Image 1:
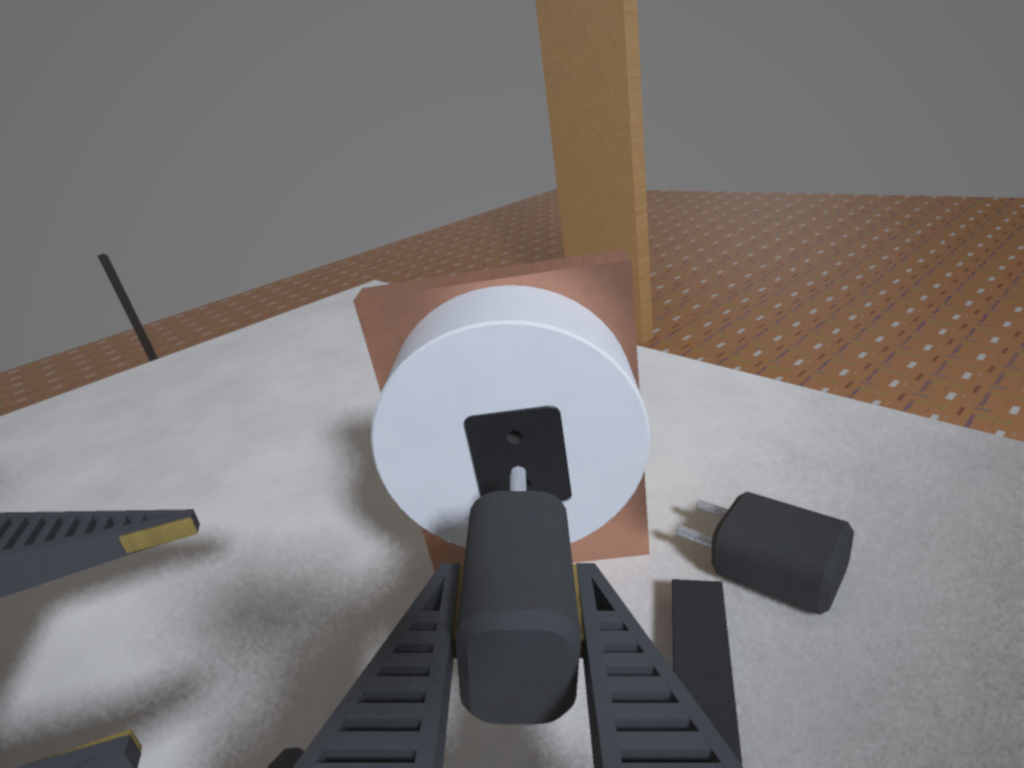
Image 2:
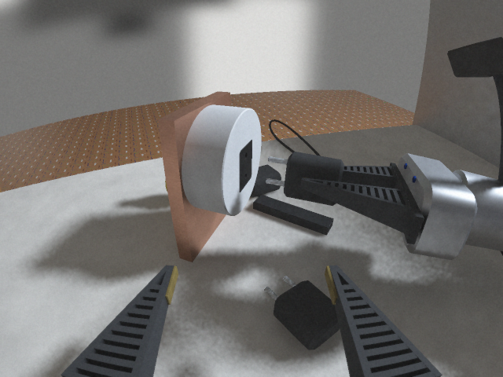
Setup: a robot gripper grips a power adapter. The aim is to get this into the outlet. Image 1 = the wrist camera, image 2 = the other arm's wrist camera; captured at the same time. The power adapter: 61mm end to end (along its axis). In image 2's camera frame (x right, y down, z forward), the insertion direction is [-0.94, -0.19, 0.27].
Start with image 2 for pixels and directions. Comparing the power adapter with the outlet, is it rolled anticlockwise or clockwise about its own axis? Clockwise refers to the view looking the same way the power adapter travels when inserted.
Clockwise
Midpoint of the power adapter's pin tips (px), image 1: [518, 497]
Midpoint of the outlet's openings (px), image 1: [519, 461]
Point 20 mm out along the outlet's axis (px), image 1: [519, 499]
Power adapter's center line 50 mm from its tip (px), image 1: [518, 636]
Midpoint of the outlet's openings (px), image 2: [246, 166]
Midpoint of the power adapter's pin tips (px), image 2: [267, 169]
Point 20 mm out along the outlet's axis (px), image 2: [268, 170]
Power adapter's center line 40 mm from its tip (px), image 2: [315, 178]
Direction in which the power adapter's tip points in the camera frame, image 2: [-0.94, -0.19, 0.27]
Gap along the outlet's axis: 19.1 mm
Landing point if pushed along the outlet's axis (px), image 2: [245, 166]
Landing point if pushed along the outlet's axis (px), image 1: [518, 460]
